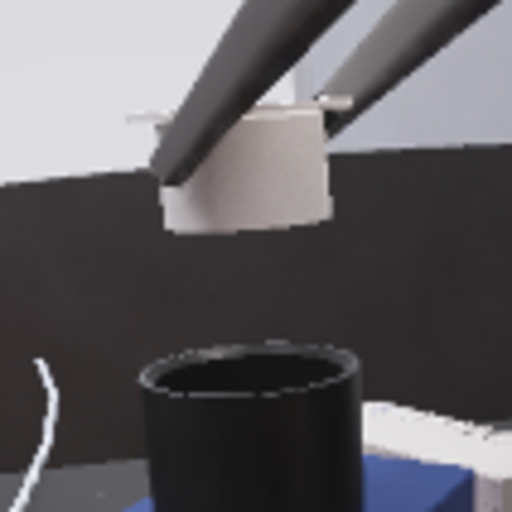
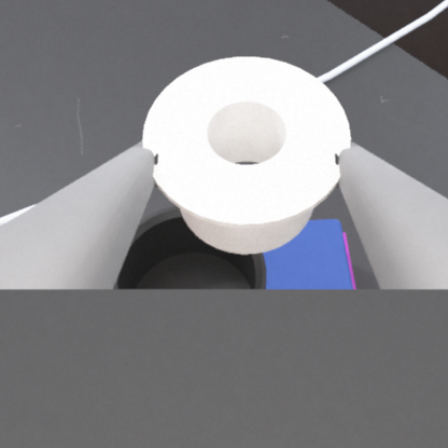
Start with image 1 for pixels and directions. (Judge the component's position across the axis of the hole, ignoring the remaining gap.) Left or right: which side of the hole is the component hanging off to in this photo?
right
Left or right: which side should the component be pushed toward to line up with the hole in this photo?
left
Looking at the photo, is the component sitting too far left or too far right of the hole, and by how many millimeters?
Too far right, 2.5 mm
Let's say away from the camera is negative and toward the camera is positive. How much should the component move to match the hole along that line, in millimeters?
+21.4 mm
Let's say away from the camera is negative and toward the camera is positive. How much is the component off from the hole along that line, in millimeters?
-21.4 mm
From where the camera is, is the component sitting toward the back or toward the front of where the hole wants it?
back
